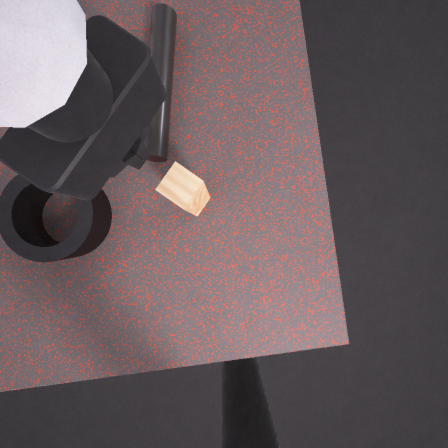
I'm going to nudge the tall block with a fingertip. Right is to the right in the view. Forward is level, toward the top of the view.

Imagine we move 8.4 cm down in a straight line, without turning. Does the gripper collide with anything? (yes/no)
no
